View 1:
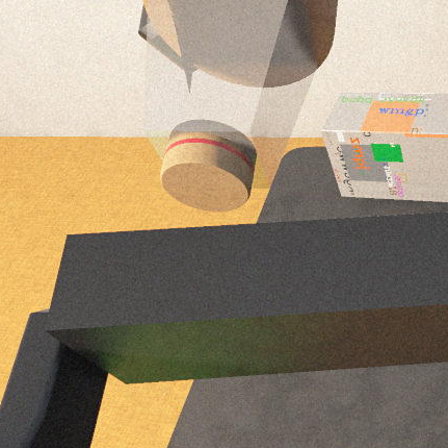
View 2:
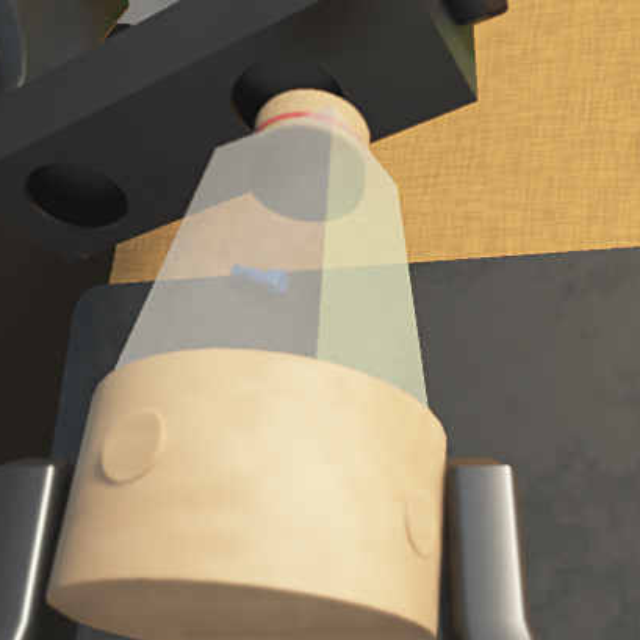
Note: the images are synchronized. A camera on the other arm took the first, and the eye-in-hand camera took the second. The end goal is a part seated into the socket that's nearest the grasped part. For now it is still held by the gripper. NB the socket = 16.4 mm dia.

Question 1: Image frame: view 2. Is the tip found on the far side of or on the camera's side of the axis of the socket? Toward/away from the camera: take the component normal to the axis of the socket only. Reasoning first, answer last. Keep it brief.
View 2: tip at (313, 131), socket at (288, 106)
View 1: tip at (205, 188), socket at (254, 264)
Let g be the gap along the axis, d the offset away from view 2's camera, and s the offset to the right in view 2
s ≈ 3.7 mm
In view 2 it looks 2.8 mm out along the axis: 0.69 g + 0.72 d - 0.01 s = 2.8
In view 1 it looks 12.9 mm out along the axis: 0.88 g - 0.3 d - 0.37 s = 12.9
Solving: g = 13.2 mm, d = -8.7 mm
So: Camera's side

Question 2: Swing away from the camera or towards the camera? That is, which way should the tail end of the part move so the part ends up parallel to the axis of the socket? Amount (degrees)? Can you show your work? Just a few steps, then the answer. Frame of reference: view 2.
Tip at (313, 131)
50 mm back along its center line: (265, 479)
If it were straight, that would be at (294, 474)
The difference has a component of 8.2 px away from the camera
At about 3.51 px/mm, that's 8.2 / 3.51 = 2.3 mm
Its tail end leans asin(2.3 / 50) = 3° that way, so its tip points towards the camera
So: Towards, 3°

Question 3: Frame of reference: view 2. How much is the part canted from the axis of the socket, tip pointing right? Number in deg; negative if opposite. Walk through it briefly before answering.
Tip at (313, 131)
50 mm back along its center line: (265, 479)
If it were straight, that would be at (294, 474)
The difference has a component of 28.8 px left
At about 9.12 px/mm, that's 28.8 / 9.12 = 3.2 mm
Its tail end leans asin(3.2 / 50) = 4° that way, so its tip points right
So: 4
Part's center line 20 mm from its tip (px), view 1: (223, 104)
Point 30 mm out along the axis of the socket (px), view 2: (276, 270)
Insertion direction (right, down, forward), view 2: [0.01, -0.90, 0.44]
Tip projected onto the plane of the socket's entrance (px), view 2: (316, 61)
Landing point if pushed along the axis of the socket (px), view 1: (198, 253)
